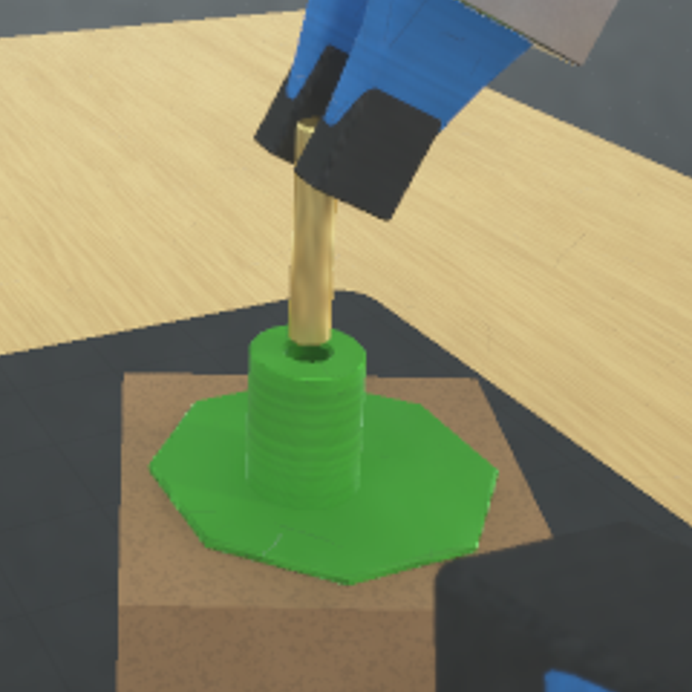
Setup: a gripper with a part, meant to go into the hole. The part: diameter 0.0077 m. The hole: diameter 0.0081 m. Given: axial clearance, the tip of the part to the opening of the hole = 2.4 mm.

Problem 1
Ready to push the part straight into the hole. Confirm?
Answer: Yes. It's lined up and straight, so slide it straight in.
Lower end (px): x=308, y=337
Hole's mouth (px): x=307, y=349
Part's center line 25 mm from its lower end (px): x=314, y=208
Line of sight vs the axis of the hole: 63°
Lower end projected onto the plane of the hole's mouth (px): x=308, y=350
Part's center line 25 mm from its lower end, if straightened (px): x=314, y=208
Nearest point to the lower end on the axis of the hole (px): x=308, y=337
